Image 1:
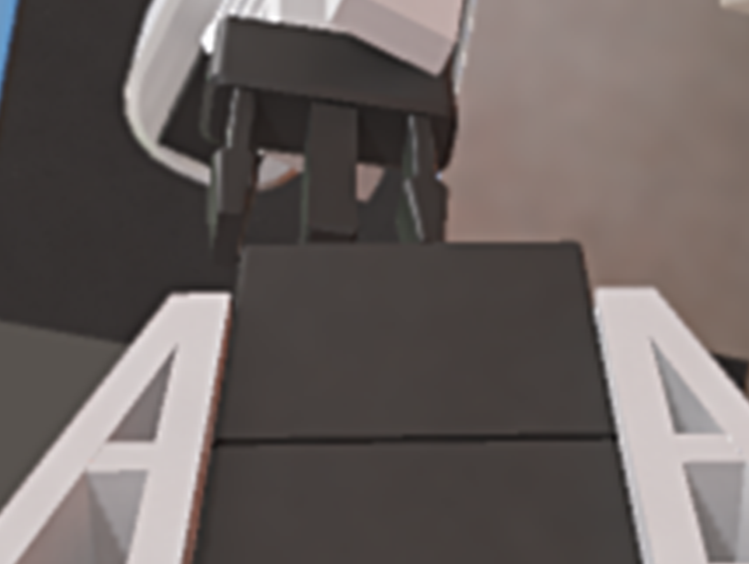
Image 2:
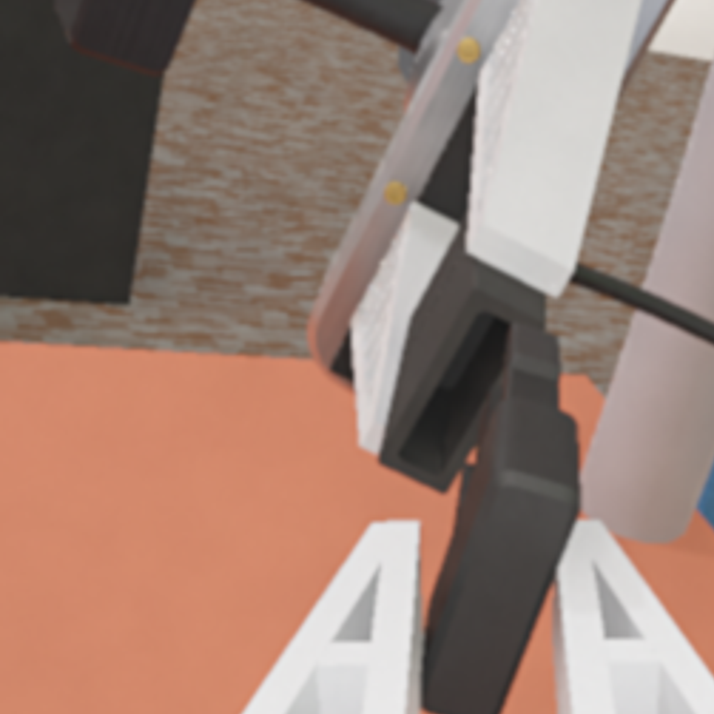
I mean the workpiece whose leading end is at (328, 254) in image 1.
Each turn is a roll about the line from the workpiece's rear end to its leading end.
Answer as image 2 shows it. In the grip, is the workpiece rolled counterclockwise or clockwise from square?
clockwise
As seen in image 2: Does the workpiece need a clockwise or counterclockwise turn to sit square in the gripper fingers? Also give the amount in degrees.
counterclockwise, 18°
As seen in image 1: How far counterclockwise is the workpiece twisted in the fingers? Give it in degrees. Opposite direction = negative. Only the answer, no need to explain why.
18
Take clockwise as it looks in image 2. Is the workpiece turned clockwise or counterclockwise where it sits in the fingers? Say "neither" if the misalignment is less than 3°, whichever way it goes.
clockwise
